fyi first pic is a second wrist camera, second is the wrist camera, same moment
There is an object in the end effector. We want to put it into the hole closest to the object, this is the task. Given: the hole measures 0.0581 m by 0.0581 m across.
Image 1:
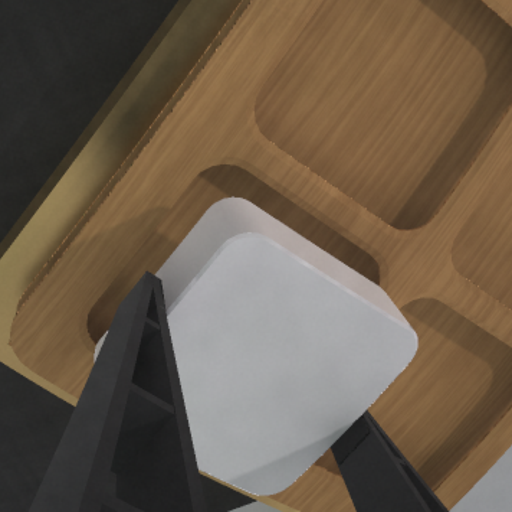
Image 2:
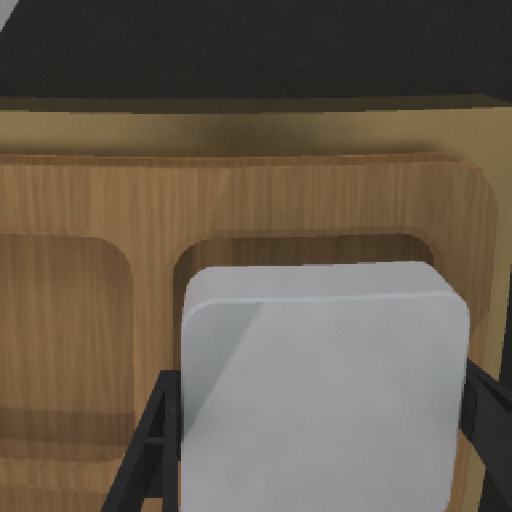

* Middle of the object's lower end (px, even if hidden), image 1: (244, 332)
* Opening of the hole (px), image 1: (237, 307)
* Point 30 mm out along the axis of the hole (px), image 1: (259, 369)
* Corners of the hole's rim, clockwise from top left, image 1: (216, 150), (395, 272), (253, 436), (71, 333)
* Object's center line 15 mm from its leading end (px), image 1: (255, 366)
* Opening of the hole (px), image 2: (303, 359)
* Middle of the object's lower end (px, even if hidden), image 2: (311, 381)
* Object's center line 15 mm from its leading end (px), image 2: (320, 413)
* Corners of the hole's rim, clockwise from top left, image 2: (172, 239), (438, 231), (417, 456), (172, 468)
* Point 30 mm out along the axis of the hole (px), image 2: (324, 424)
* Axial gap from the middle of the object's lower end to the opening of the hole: 12.3 mm
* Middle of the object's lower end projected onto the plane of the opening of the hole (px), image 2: (304, 357)
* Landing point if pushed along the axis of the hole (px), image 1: (236, 309)
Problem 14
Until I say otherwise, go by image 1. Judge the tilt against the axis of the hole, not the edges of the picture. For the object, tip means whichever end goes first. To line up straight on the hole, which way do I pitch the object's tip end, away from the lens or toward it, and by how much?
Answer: Away from the lens, 2°
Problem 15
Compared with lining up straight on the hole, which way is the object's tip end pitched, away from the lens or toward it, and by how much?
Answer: Toward the lens, 2°
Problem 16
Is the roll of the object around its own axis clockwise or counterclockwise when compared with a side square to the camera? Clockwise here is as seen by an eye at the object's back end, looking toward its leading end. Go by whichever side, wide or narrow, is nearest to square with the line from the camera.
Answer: Counterclockwise
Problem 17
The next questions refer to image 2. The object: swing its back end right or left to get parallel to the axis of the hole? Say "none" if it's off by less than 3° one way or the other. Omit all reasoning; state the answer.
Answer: none
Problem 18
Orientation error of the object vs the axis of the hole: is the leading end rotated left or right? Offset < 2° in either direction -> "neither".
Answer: neither
